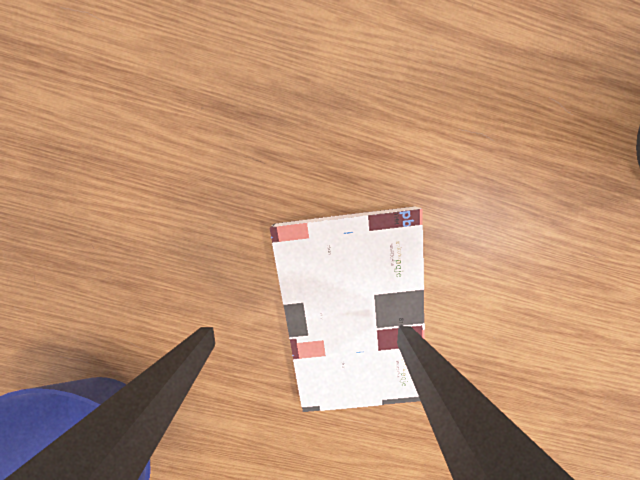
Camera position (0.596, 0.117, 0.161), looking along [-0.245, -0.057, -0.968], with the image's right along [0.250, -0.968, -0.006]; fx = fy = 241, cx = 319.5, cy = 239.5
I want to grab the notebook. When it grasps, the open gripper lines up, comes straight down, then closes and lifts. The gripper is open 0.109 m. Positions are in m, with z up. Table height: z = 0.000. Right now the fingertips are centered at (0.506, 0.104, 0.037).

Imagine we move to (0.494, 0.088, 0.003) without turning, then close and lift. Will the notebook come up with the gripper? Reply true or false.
false

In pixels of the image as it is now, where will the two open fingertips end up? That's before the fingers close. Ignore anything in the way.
(252, 323) and (398, 323)

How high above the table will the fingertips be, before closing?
0.003 m

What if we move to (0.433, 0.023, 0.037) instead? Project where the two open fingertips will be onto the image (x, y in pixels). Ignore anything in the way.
(315, 450) and (474, 450)
